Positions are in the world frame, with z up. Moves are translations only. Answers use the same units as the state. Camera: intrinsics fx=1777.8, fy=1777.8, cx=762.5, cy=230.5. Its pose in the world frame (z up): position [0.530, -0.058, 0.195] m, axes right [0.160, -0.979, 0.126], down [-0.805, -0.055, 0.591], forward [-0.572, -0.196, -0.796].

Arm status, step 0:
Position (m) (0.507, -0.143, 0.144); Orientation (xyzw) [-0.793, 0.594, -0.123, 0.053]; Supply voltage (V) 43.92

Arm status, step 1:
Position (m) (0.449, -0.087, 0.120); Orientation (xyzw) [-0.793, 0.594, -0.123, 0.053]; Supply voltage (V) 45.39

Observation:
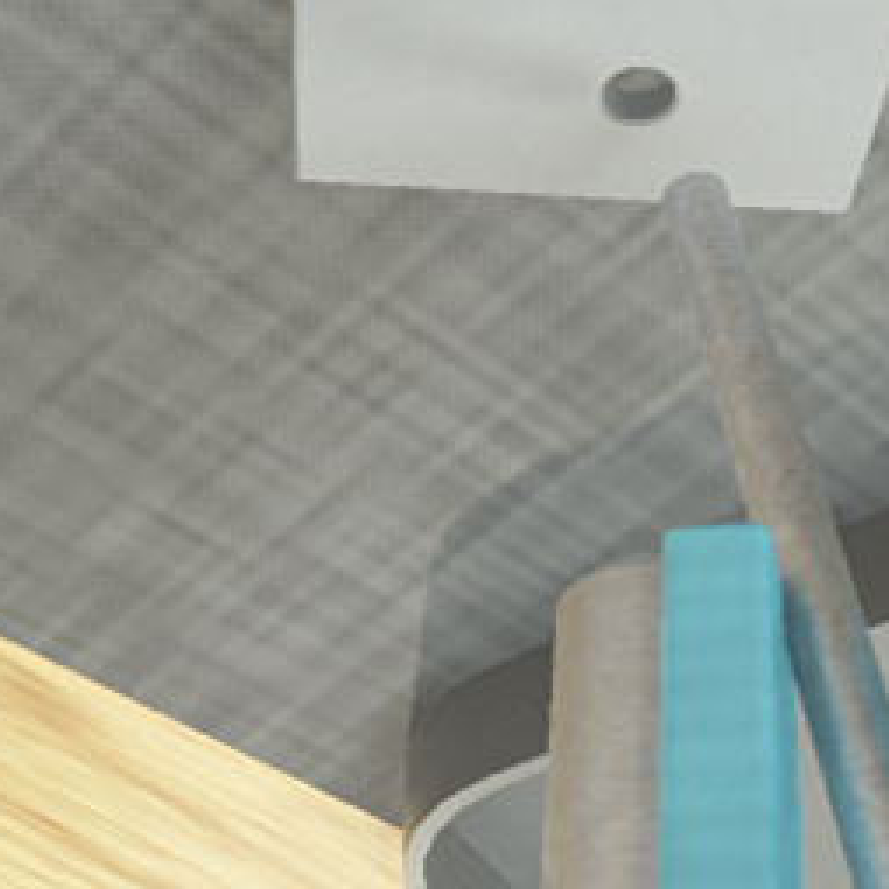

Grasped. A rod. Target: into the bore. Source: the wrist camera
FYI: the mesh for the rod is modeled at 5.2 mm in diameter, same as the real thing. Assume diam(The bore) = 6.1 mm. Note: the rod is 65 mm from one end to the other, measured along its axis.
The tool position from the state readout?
(0.449, -0.087, 0.120)

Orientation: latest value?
[-0.793, 0.594, -0.123, 0.053]

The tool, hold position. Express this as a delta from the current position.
(0.000, 0.000, 0.000)
